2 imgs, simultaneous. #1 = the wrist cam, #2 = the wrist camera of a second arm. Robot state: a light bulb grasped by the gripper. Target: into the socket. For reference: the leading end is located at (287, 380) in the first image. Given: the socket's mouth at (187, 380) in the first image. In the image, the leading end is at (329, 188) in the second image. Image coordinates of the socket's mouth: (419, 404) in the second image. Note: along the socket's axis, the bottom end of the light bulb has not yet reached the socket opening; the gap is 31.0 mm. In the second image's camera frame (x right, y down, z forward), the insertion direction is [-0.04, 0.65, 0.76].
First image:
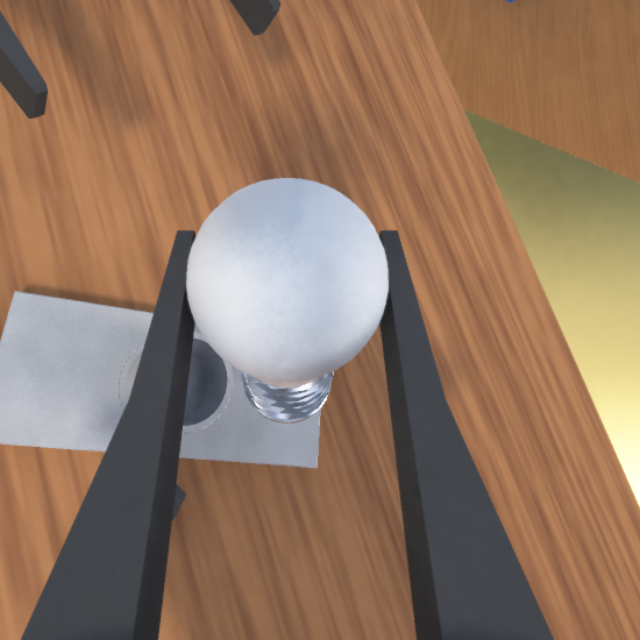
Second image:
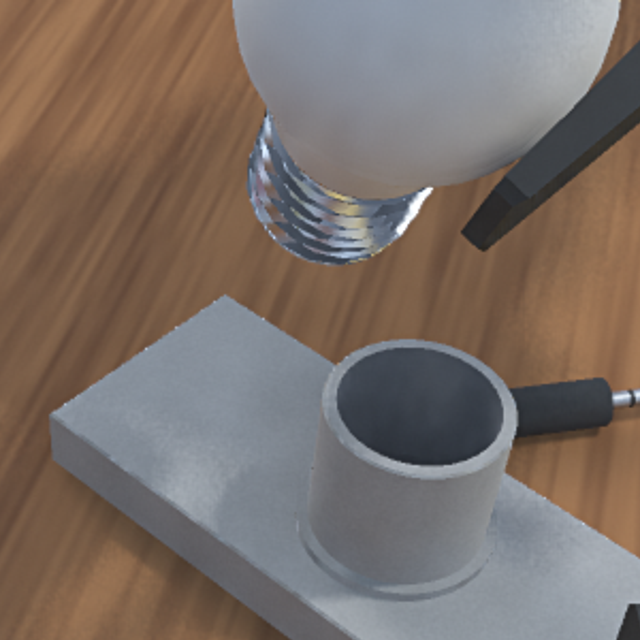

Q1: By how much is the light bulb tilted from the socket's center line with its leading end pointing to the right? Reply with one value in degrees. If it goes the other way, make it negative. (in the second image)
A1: -10

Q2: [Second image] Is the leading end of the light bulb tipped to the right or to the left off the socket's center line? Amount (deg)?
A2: Left, 10 degrees

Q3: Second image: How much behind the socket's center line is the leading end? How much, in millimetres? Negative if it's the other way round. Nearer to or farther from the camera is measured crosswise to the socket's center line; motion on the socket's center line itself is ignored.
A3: 11

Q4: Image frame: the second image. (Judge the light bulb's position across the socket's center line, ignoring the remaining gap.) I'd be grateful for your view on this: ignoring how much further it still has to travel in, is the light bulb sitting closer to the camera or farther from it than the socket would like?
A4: farther

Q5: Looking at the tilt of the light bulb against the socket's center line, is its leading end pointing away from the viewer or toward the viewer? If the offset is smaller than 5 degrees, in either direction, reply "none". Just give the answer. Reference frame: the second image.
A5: Away

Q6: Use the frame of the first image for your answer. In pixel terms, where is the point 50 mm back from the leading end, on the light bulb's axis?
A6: (287, 286)

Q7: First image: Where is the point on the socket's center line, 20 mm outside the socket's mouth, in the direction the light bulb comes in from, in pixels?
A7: (203, 377)

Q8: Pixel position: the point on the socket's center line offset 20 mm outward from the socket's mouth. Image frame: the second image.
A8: (440, 310)

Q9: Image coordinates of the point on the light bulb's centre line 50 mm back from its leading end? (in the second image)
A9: (415, 9)

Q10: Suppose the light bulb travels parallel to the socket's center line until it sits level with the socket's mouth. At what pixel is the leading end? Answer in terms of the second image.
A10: (310, 341)

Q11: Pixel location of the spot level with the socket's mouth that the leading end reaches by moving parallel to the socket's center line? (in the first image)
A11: (251, 384)

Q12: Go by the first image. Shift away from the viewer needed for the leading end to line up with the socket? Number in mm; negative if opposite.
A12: -22

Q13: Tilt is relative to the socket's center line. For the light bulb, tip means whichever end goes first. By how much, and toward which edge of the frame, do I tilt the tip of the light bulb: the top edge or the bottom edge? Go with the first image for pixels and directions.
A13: 24° toward the top edge
